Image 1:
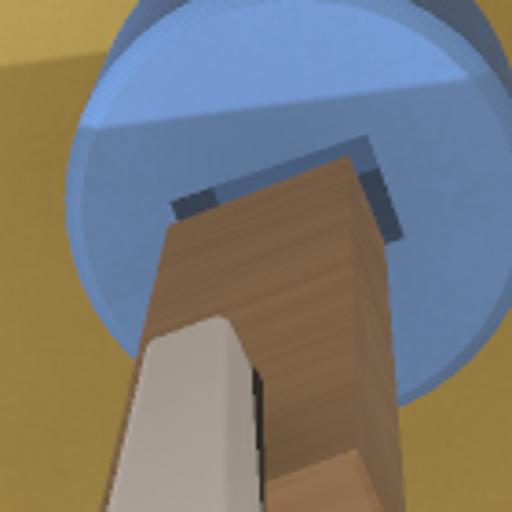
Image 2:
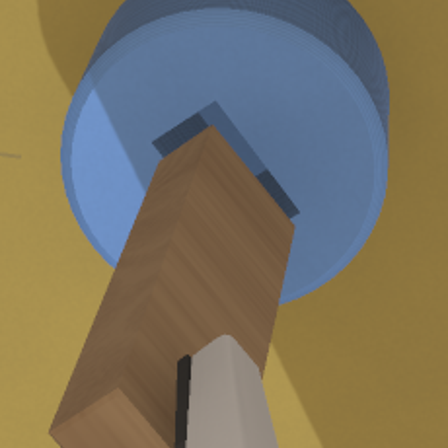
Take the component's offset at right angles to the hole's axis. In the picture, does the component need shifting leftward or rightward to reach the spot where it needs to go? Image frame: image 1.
It needs shifting rightward.
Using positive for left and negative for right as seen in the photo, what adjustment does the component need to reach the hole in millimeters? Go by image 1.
-0.9 mm
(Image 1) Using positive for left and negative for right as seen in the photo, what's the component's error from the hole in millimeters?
+0.9 mm
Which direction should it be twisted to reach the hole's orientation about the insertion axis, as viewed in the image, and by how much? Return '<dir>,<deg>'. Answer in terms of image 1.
clockwise,2
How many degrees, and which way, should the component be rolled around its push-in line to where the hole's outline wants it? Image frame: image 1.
2° clockwise.
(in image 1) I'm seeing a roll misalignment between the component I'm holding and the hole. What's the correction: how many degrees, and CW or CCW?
2° CW
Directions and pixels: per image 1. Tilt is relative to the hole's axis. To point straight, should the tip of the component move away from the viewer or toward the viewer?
toward
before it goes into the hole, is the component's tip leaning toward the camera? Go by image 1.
no
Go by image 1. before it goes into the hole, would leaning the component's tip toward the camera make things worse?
no
